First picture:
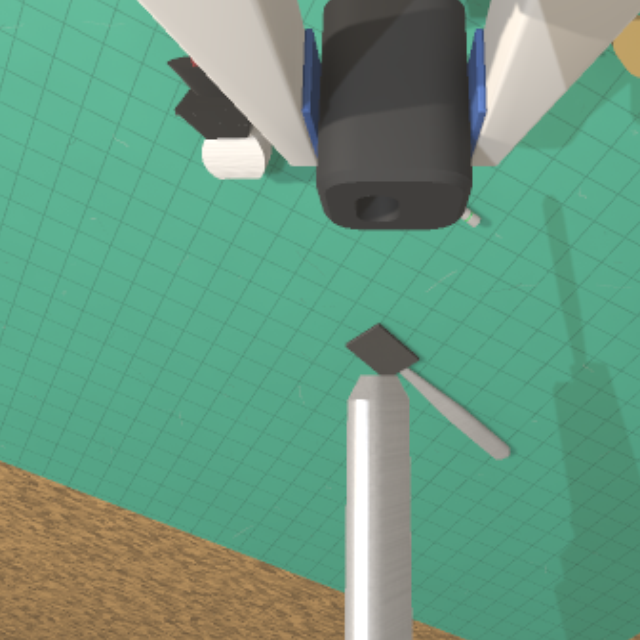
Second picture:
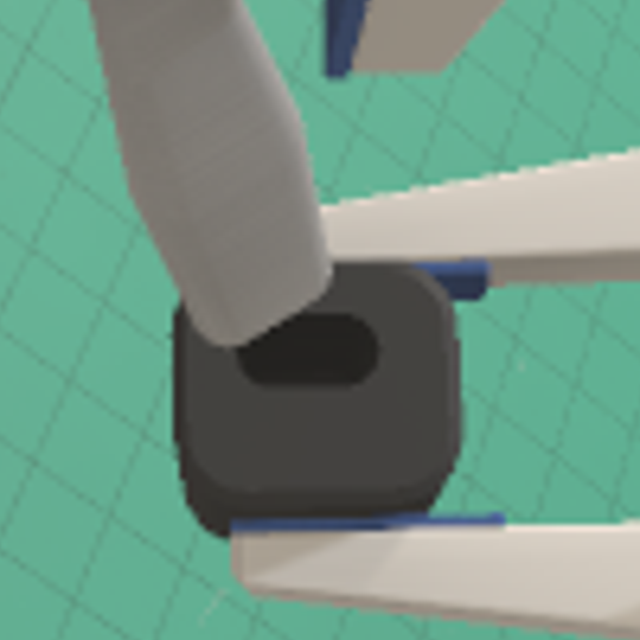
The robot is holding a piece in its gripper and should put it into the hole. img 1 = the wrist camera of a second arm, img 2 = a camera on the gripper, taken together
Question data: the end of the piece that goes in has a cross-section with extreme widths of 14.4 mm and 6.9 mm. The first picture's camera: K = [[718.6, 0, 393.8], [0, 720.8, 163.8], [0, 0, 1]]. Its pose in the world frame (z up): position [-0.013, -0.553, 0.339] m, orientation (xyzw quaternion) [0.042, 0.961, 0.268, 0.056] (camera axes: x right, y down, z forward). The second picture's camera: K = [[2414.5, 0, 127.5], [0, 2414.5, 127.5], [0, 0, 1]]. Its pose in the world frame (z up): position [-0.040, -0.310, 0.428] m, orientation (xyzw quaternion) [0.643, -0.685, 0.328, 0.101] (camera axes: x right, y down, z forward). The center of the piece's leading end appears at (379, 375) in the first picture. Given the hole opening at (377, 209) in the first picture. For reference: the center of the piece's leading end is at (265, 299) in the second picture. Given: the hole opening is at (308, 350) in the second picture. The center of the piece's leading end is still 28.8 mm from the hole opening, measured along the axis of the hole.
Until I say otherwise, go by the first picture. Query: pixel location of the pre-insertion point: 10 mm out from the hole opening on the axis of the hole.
(377, 263)

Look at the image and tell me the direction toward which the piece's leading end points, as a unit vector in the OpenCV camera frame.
[-0.01, -0.96, 0.29]

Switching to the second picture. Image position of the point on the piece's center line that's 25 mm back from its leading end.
(245, 241)

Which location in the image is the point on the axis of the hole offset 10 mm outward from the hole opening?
(310, 332)

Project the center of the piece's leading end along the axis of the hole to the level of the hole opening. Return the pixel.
(263, 355)

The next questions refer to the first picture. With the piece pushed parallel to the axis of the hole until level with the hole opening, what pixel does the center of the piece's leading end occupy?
(380, 217)

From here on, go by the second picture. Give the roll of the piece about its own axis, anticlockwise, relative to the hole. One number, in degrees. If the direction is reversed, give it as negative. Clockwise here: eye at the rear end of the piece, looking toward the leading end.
30

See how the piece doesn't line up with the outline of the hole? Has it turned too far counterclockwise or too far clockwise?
counterclockwise

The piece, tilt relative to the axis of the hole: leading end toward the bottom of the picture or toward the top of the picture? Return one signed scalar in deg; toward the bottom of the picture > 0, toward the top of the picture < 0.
0

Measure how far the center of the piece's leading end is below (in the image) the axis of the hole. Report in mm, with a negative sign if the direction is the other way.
0.5

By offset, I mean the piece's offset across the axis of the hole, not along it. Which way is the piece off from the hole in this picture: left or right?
left

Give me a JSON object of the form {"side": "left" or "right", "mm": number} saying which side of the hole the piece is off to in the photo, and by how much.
{"side": "left", "mm": 4.8}

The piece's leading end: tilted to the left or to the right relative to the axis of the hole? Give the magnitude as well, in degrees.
right, 4 deg

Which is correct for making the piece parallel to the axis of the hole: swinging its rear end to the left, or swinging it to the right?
right

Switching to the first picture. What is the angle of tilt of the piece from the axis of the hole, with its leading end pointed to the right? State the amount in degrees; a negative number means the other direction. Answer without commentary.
-1

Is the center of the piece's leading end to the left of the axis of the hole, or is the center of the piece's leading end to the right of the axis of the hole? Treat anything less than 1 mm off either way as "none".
none
